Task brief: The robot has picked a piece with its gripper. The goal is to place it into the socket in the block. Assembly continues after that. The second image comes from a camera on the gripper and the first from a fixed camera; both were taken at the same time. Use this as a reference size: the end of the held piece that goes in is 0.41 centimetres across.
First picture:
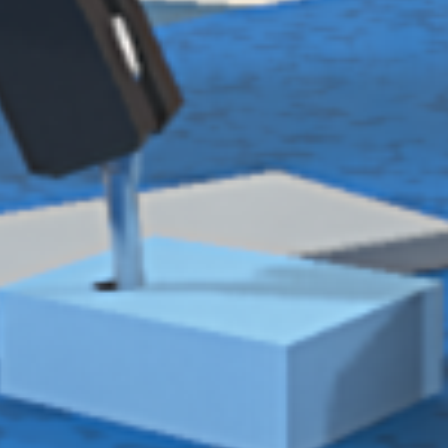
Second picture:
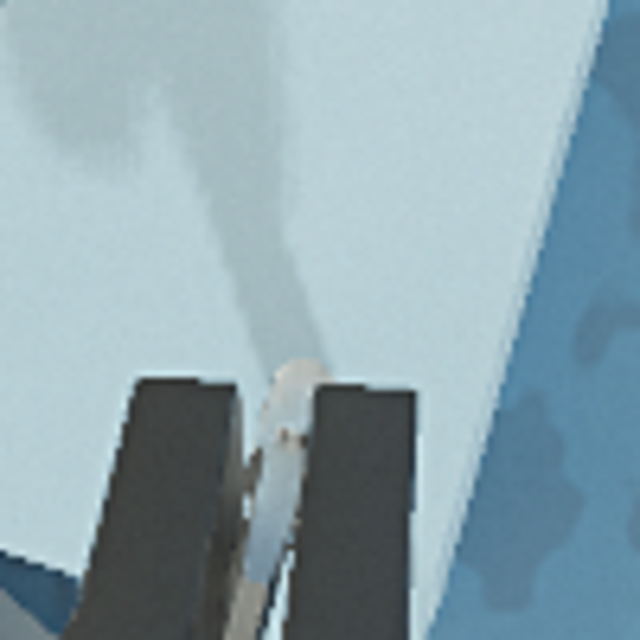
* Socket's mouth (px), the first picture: x=110, y=285
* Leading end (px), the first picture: x=129, y=284
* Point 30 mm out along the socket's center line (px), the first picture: x=104, y=62
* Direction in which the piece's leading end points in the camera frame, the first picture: [0.15, 0.92, 0.35]
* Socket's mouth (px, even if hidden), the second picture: x=302, y=440
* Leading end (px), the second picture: x=303, y=393
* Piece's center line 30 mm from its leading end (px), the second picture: x=256, y=572
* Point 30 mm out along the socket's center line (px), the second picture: x=163, y=625
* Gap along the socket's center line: 0.4 mm
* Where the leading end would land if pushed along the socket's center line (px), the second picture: x=305, y=391
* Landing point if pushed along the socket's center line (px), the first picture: x=130, y=287

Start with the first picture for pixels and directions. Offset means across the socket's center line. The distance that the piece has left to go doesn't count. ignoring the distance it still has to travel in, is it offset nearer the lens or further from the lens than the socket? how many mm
nearer the lens, 1.3 mm

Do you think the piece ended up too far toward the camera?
Yes

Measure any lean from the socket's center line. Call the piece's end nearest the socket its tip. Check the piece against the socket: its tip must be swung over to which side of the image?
Left

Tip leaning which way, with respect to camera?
Away from the camera.

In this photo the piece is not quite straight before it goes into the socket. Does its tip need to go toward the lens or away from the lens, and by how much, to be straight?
Toward the lens, 7.3°

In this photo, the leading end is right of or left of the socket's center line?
Right

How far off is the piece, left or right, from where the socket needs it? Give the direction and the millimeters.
2.6 mm right
